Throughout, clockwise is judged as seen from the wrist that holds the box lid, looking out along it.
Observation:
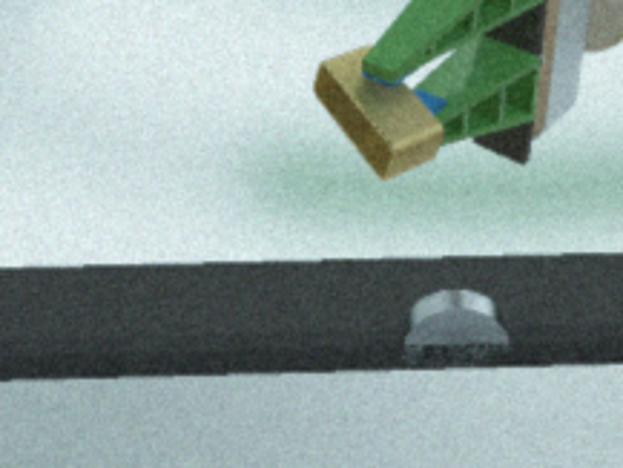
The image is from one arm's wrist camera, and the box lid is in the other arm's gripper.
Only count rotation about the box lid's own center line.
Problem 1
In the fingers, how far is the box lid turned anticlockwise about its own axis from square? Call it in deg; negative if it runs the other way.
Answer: +18
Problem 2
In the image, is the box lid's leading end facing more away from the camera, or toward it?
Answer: Toward
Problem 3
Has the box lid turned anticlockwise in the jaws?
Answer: Yes
